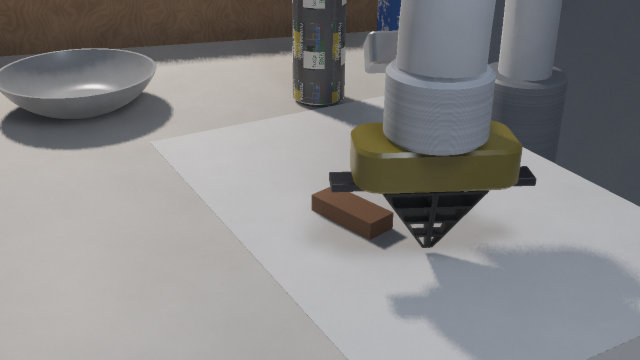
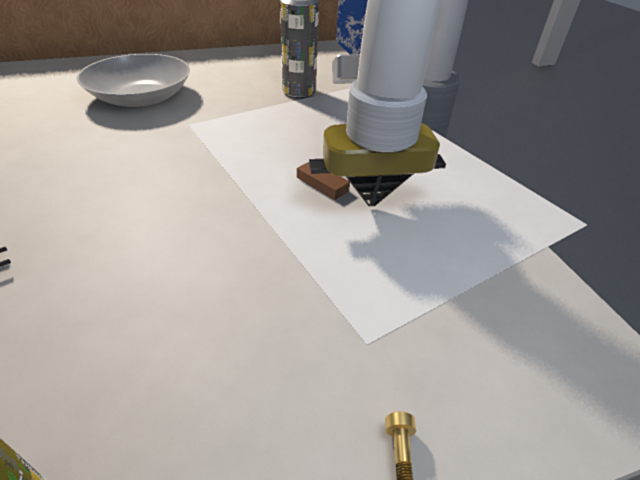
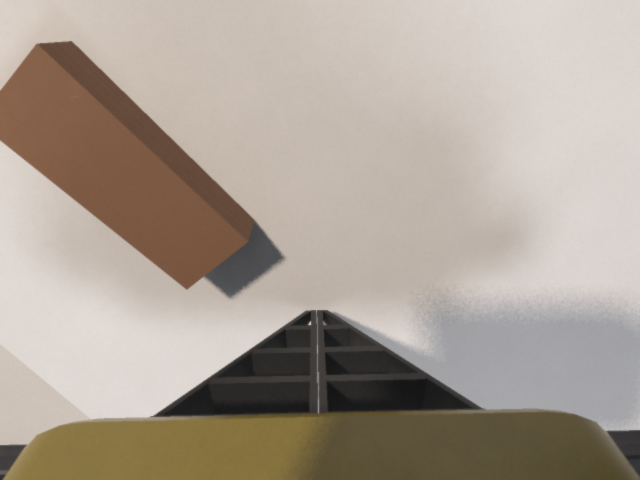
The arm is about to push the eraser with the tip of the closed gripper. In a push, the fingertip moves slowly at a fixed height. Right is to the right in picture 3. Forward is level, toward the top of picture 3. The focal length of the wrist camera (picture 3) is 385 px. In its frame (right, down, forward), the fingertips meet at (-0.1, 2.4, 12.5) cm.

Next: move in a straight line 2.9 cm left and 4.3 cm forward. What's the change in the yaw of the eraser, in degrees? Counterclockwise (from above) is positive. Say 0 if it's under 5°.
9

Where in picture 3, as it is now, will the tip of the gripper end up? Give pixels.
(207, 192)

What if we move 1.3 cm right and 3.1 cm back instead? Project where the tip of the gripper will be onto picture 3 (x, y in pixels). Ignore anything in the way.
(351, 381)
